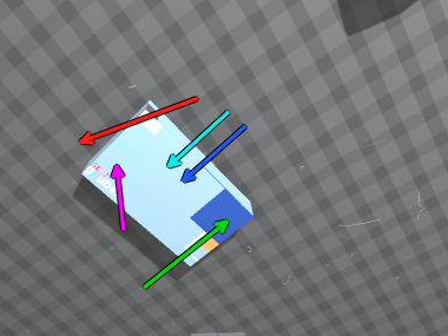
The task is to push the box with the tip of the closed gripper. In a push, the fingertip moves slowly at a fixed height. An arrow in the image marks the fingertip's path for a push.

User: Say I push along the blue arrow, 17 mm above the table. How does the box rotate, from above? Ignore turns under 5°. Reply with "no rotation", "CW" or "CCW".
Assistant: no rotation
